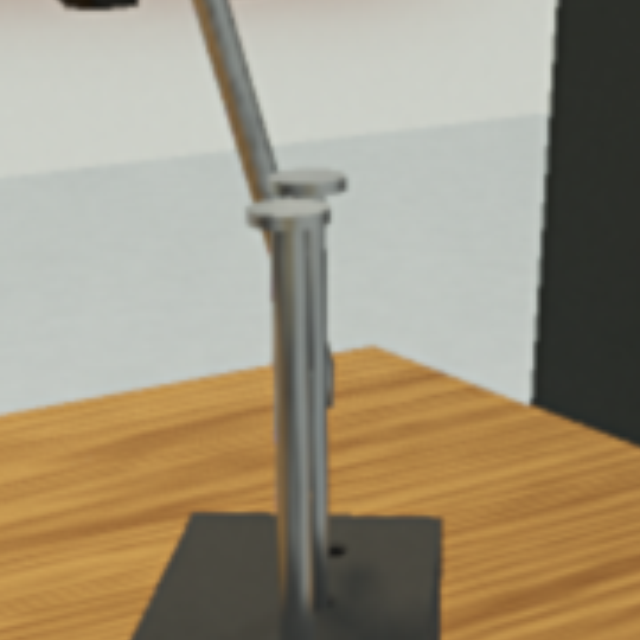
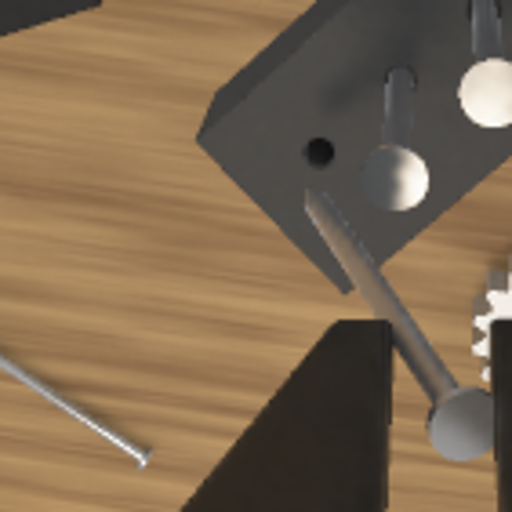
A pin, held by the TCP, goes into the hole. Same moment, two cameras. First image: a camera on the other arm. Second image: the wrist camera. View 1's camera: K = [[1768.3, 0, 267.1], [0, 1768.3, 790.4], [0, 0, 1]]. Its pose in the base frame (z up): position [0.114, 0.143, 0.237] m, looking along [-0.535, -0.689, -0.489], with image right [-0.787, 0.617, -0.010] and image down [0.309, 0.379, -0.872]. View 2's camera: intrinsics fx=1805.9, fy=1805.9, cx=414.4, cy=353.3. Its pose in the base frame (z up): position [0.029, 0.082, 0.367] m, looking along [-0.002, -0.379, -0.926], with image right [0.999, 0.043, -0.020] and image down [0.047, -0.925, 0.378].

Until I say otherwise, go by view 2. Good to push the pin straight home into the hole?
Not yet. Swing the pin's tail end 17 deg to the left, pivoting on its tip. Then slide it straight in.
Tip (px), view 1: (331, 407)
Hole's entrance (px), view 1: (328, 549)
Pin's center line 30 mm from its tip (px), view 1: (228, 63)
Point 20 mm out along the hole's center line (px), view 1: (325, 328)
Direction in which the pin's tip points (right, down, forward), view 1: [0.28, 0.76, 0.59]
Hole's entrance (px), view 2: (319, 152)
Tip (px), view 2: (307, 188)
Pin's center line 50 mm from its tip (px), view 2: (457, 412)
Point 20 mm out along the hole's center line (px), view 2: (308, 211)
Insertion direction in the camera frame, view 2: [0.01, -0.39, 0.92]
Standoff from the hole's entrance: 13 mm
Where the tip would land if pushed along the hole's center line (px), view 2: (315, 152)
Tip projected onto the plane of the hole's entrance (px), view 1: (332, 548)
